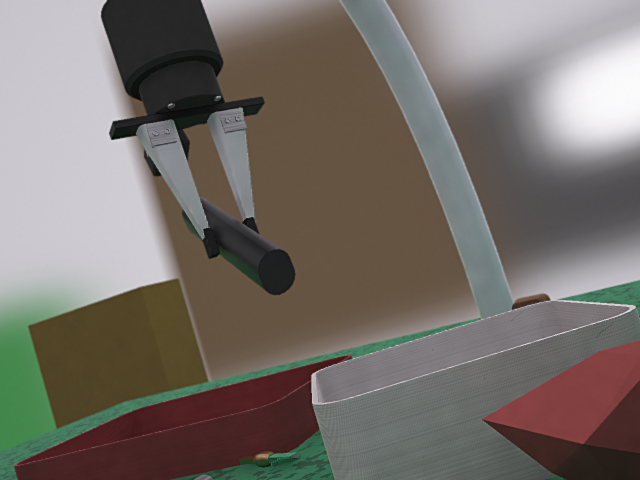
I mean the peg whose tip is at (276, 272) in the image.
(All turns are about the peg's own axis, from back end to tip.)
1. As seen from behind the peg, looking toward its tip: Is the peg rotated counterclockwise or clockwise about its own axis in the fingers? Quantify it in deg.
Clockwise, 17°
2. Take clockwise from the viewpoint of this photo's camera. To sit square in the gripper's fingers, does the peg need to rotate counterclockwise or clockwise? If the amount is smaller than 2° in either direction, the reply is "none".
Clockwise
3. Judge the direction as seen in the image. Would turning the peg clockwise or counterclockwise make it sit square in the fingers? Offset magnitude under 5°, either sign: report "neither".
Clockwise
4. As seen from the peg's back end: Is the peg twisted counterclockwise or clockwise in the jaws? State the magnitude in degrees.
Clockwise, 17°
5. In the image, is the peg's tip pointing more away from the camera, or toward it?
Toward
